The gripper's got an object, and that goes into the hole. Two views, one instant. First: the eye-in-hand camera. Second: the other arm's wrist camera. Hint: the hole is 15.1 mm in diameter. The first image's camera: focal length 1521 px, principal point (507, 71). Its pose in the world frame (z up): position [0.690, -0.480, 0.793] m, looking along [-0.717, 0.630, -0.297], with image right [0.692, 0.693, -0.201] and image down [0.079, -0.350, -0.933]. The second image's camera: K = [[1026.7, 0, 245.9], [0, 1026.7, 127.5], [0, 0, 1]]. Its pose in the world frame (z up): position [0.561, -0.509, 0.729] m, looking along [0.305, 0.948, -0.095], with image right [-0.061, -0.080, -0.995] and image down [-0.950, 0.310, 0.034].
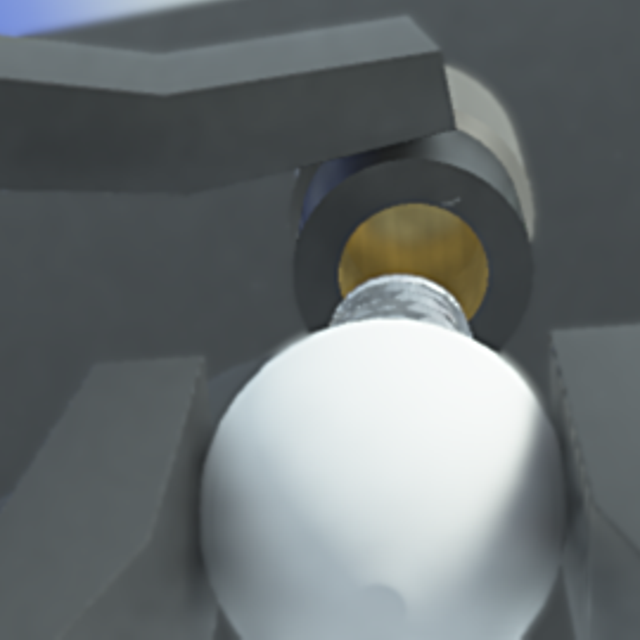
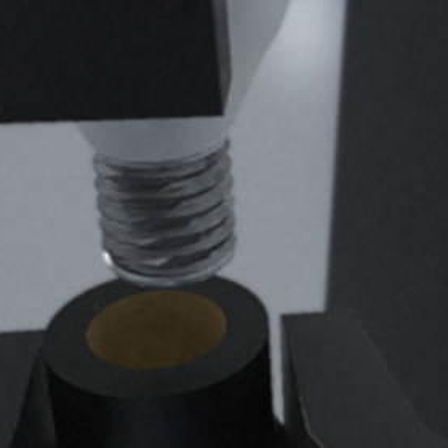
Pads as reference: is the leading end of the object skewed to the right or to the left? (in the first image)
Right
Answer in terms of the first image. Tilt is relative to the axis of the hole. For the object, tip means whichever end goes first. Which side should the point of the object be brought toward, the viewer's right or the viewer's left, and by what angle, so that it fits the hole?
The viewer's left, 2°
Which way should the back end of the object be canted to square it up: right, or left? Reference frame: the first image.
It should be canted right.
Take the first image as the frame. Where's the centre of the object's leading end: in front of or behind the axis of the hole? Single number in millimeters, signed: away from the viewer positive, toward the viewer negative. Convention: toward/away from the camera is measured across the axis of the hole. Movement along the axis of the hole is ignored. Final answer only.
2.7
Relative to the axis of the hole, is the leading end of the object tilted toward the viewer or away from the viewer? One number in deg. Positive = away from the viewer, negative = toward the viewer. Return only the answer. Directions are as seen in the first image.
0
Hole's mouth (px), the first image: (413, 274)
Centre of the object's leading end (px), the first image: (399, 339)
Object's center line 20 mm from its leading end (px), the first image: (391, 438)
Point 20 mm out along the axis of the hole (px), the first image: (416, 356)
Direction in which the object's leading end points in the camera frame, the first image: [-0.03, -0.24, 0.97]
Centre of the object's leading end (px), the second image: (171, 253)
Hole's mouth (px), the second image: (156, 327)
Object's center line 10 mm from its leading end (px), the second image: (162, 166)
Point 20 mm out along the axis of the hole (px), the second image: (139, 158)
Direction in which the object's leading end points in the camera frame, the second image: [0.05, 0.91, 0.42]
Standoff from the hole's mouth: 10.0 mm
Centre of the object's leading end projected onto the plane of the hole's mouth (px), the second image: (178, 335)
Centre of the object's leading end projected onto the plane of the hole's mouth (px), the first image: (399, 299)
